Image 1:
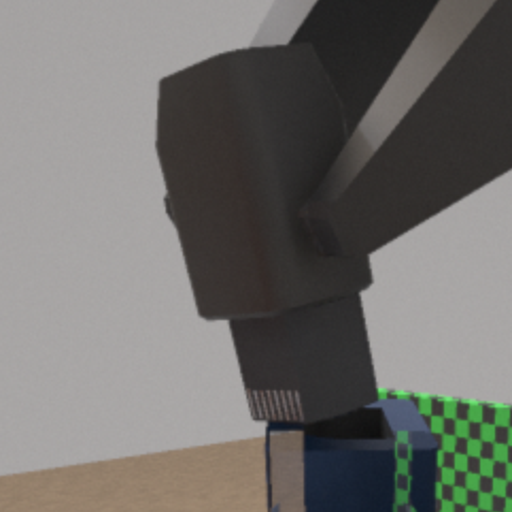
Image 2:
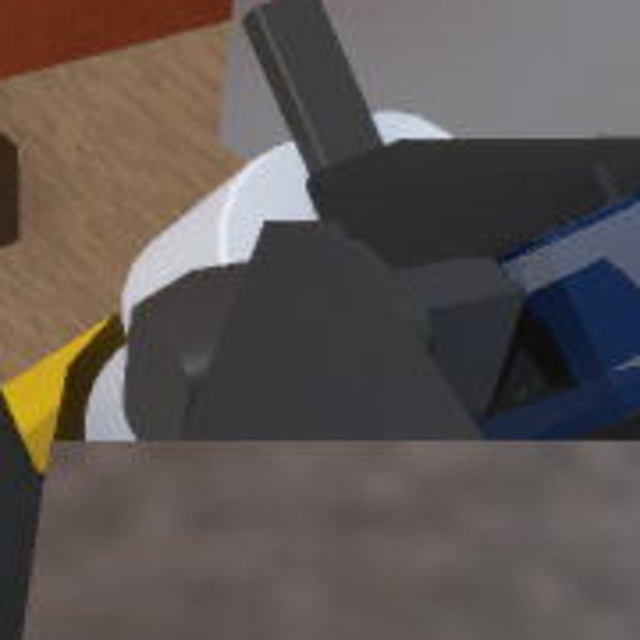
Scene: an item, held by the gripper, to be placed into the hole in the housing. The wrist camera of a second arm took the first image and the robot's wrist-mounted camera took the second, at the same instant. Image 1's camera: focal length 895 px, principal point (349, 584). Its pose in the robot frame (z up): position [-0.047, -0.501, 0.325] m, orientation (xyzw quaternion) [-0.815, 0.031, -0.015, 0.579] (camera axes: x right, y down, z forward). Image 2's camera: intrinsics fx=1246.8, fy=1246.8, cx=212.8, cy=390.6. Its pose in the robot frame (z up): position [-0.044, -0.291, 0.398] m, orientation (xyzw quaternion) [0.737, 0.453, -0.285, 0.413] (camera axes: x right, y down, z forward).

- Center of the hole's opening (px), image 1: (345, 422)
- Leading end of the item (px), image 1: (309, 411)
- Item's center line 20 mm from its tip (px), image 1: (271, 239)
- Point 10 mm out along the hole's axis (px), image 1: (345, 339)
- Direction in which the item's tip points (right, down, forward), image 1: [0.19, 0.90, 0.40]
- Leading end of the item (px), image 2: (480, 324)
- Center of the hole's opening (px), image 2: (508, 358)
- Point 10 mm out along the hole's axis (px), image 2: (437, 394)
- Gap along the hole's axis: 0.15 cm
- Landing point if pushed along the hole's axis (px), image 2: (491, 319)
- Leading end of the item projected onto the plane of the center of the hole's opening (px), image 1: (309, 423)

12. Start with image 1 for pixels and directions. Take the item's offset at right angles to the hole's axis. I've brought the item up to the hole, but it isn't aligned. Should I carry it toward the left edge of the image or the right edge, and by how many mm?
The right edge, 4.5 mm

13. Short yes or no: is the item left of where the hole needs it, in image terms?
Yes

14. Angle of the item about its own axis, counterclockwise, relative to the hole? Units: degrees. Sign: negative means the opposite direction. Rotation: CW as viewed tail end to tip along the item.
40
